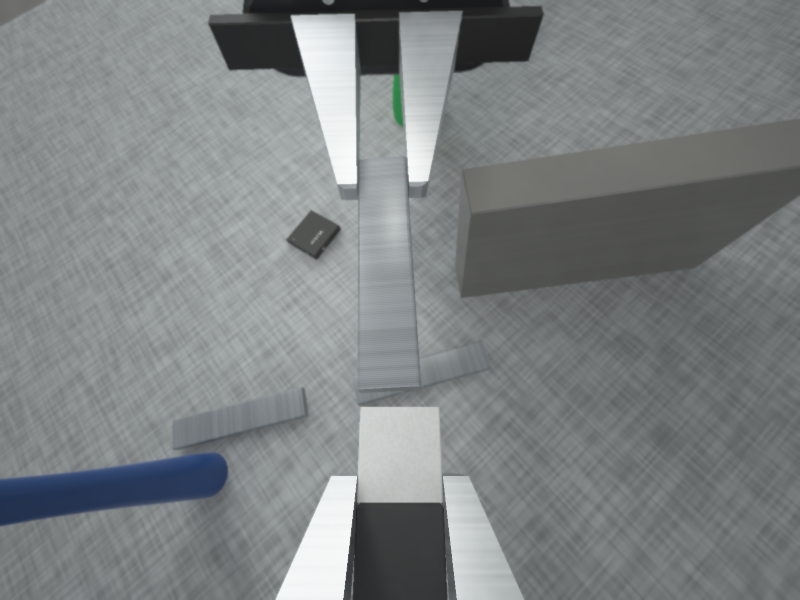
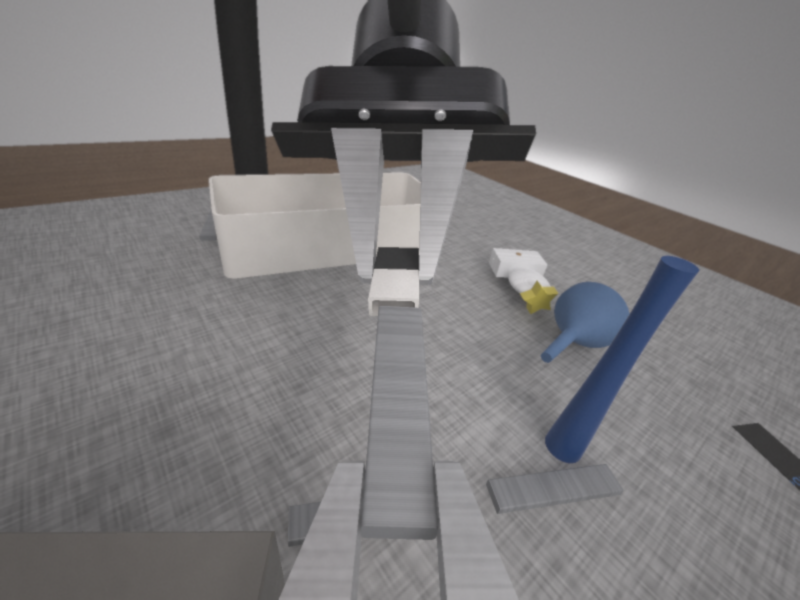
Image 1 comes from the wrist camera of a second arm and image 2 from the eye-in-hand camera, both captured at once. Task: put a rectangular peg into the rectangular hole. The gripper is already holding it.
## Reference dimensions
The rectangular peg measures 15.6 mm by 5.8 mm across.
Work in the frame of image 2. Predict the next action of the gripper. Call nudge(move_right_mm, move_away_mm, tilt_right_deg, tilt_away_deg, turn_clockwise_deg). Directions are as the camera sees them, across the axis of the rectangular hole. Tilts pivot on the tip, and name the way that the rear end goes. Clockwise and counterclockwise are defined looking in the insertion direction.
nudge(-2.4, 1.2, -2, 0, -4)
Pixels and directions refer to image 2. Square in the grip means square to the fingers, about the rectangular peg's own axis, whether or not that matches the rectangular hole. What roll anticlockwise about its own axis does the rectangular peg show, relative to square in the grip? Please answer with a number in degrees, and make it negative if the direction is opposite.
-4
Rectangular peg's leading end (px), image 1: [389, 389]
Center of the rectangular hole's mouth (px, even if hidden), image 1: [399, 409]
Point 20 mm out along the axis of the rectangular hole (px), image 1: [399, 331]
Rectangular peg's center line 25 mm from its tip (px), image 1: [386, 297]
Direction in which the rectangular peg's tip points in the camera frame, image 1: [0.04, 0.92, -0.39]
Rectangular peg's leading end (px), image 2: [399, 313]
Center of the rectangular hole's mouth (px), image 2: [393, 307]
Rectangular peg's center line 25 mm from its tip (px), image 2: [399, 363]
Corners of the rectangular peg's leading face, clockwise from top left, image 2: [378, 305], [421, 307], [420, 320], [377, 318]
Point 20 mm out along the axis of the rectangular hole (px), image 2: [389, 344]
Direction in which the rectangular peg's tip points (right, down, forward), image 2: [0.00, -0.59, 0.80]
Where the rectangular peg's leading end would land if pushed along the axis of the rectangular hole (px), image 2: [400, 305]
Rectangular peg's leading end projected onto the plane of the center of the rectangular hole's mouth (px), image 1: [389, 408]
